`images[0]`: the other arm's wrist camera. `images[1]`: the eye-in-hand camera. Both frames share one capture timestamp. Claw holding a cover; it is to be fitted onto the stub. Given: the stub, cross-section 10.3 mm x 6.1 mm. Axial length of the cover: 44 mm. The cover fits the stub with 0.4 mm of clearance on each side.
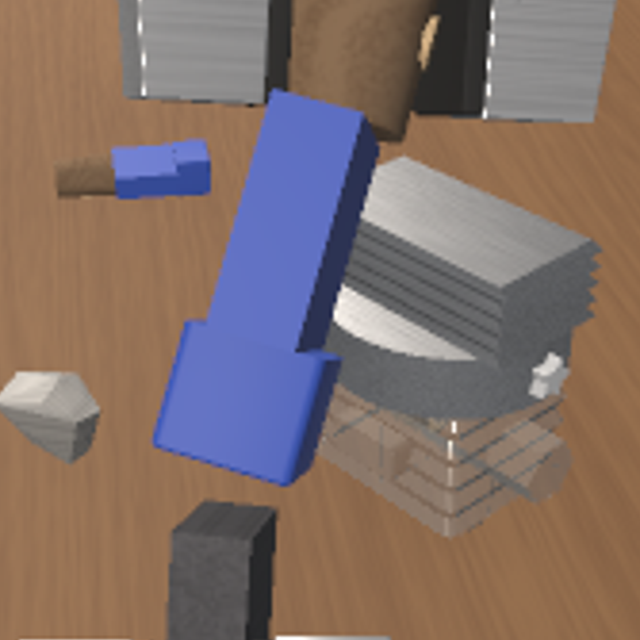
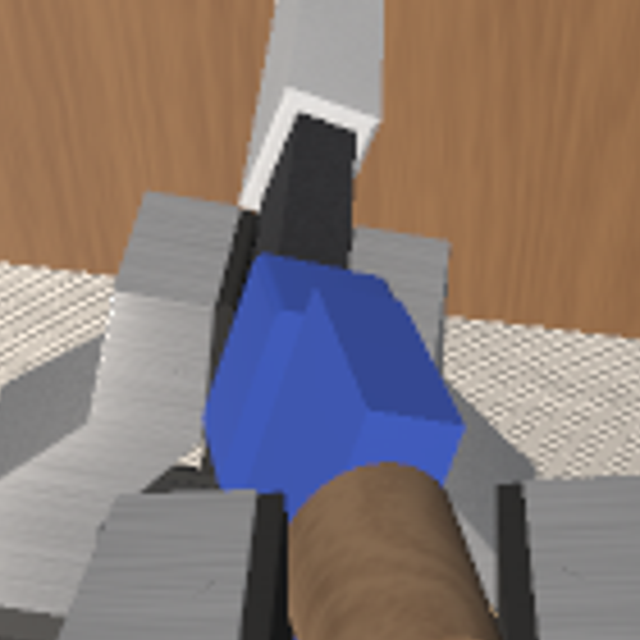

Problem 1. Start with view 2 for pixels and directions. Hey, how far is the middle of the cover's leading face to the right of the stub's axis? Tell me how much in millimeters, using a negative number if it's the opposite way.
0.5
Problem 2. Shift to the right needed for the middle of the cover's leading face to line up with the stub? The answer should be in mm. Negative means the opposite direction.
-0.5
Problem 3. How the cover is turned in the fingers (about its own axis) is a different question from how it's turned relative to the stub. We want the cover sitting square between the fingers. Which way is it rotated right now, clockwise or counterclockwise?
Right now it's rotated clockwise, by 20.6°.
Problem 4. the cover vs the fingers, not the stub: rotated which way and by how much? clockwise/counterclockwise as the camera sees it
clockwise, 20.6°
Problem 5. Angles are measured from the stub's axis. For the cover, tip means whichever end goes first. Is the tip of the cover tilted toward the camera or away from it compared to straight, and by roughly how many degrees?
Away from the camera, 4.7°
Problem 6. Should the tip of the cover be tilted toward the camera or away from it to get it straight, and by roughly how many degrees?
Toward the camera, 4.7°
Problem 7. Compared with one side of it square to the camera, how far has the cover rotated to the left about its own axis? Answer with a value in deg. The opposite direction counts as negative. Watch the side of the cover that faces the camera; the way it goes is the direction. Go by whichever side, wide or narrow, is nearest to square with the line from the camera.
-35.1
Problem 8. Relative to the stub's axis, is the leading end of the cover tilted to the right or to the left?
left
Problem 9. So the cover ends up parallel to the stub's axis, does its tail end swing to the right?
no
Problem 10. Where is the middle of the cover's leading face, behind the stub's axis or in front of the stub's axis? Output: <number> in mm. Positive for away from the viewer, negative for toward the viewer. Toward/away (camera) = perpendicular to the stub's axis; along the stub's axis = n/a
-1.5
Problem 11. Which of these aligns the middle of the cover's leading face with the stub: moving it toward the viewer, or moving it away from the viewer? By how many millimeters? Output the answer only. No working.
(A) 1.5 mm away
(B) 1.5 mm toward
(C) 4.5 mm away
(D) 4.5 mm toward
A
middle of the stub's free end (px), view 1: (226, 519)
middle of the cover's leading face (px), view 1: (234, 458)
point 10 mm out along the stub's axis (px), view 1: (233, 391)
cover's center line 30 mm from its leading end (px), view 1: (341, 85)
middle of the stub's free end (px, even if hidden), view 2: (289, 334)
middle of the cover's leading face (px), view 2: (294, 348)
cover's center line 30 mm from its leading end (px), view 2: (377, 577)
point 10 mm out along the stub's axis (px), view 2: (281, 405)
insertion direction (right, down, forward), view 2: [-0.06, -0.41, 0.91]
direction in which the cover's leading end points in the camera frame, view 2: [-0.30, -0.35, 0.89]
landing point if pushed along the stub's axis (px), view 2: (297, 318)
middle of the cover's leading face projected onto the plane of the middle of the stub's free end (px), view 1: (231, 514)
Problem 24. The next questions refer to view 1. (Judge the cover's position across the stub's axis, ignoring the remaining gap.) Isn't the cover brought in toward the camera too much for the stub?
No
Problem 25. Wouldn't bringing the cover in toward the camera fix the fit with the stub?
Yes
